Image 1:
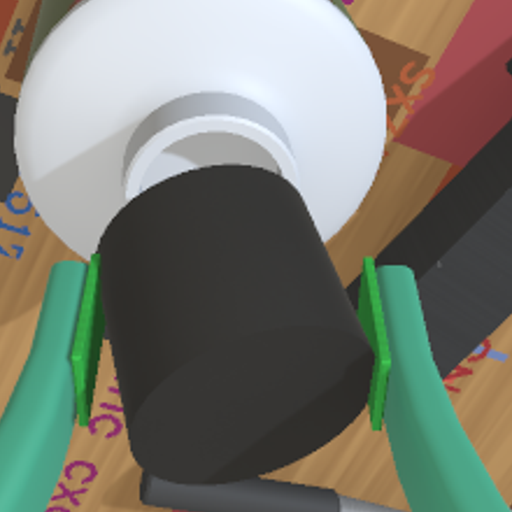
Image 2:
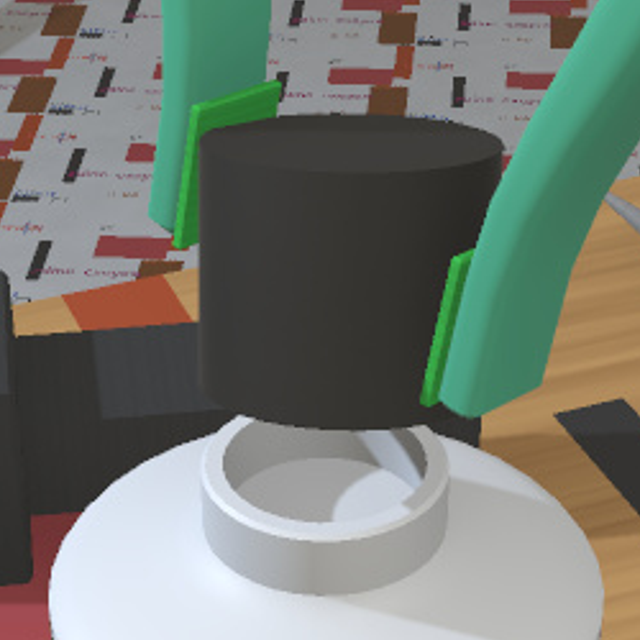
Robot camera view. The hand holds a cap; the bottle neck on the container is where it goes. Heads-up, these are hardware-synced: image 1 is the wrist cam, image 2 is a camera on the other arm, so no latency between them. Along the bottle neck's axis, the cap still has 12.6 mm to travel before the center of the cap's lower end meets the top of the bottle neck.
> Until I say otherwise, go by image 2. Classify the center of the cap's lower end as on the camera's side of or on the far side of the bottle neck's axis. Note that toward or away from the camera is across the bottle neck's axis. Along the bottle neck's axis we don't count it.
Camera's side
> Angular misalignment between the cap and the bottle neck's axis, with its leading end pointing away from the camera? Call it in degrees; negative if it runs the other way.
-16
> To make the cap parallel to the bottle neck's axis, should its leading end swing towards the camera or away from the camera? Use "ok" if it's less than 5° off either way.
Away
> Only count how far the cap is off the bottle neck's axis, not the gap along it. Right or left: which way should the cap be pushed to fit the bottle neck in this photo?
It should be pushed to the left.
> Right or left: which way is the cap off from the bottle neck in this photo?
It's off to the right.
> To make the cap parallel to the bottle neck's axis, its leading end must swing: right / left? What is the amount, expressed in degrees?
Right, 1°
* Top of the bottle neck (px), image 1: (212, 195)
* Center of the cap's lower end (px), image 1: (203, 243)
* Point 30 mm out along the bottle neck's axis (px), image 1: (228, 309)
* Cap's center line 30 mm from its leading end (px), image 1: (255, 404)
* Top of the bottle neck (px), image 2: (324, 461)
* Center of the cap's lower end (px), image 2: (344, 384)
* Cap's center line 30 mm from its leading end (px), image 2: (350, 148)
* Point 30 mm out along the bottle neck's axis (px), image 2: (324, 261)
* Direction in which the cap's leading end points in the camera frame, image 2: [0.00, 0.93, 0.37]
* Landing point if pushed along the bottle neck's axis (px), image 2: (343, 465)
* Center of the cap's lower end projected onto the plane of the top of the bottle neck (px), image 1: (198, 200)
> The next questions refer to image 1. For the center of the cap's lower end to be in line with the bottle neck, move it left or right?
Right
